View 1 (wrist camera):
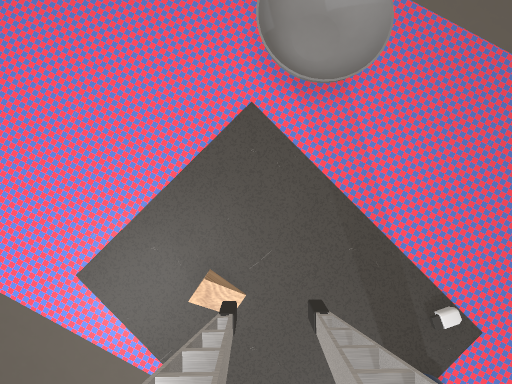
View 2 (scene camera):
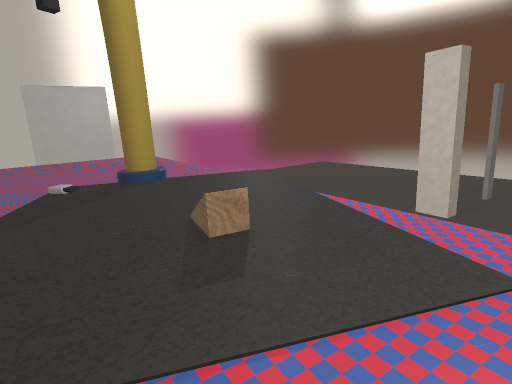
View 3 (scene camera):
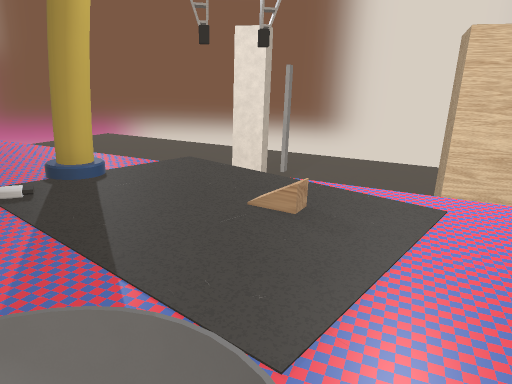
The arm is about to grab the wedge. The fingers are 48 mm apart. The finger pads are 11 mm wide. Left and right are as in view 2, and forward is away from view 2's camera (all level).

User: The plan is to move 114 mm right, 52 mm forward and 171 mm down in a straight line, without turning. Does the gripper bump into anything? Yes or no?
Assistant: No
